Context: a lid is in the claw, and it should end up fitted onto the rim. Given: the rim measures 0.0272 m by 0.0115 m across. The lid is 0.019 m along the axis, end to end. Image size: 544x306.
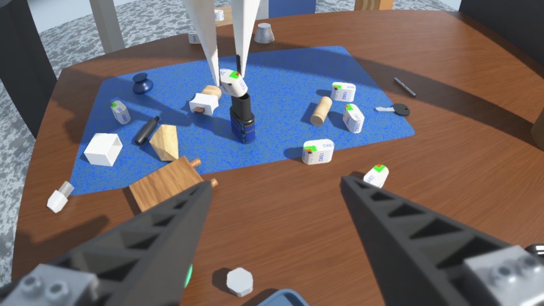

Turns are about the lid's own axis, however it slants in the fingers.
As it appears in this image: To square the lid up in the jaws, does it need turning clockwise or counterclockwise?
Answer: clockwise
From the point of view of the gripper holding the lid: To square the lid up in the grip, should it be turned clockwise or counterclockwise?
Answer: clockwise
